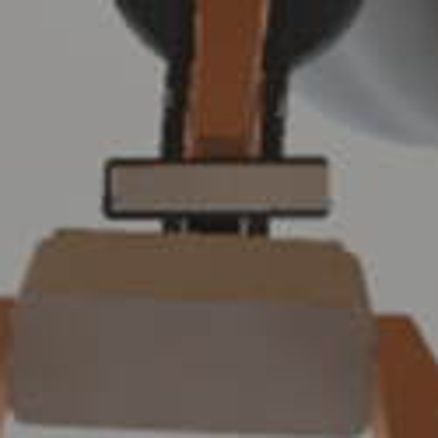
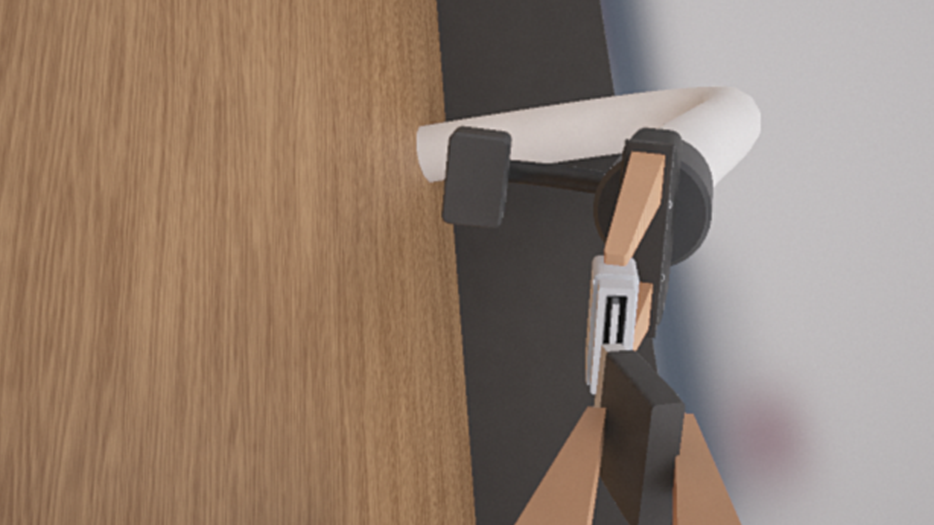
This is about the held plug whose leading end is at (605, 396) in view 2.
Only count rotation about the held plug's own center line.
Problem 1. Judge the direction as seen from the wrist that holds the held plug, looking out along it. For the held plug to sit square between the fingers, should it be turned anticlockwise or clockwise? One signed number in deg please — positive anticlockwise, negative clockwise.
+3
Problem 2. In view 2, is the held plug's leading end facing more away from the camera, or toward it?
Away
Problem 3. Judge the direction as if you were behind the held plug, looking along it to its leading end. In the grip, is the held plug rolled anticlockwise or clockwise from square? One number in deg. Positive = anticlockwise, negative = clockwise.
-3
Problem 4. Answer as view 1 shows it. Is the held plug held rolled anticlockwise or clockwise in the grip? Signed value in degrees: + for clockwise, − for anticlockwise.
-3
